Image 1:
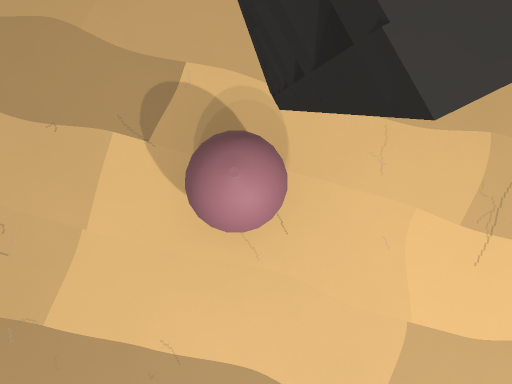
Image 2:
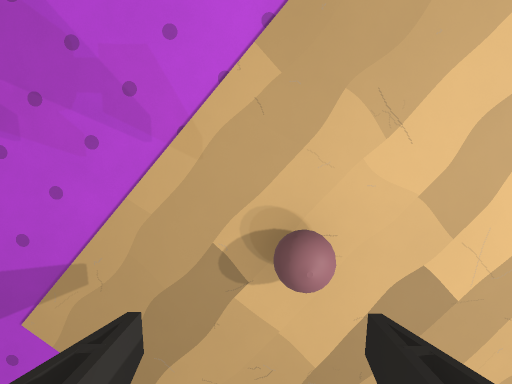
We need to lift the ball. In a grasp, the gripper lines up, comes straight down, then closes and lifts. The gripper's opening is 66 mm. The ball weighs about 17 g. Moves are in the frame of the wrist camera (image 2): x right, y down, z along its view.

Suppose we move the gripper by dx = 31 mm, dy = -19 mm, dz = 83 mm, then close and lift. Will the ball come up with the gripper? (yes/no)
no

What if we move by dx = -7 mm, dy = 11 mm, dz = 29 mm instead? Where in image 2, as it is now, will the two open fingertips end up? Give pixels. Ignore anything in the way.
[154, 324] and [321, 325]

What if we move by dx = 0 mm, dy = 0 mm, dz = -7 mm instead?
[132, 345] and [376, 346]

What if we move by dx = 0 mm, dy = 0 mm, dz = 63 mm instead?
[191, 272] and [319, 273]

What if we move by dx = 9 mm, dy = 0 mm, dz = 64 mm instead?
[209, 271] and [336, 272]

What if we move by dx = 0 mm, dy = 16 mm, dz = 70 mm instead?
[193, 298] and [316, 299]

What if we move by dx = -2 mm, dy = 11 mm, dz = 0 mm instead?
[135, 369] and [358, 370]

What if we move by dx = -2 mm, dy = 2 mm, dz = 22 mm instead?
[160, 309] and [337, 310]
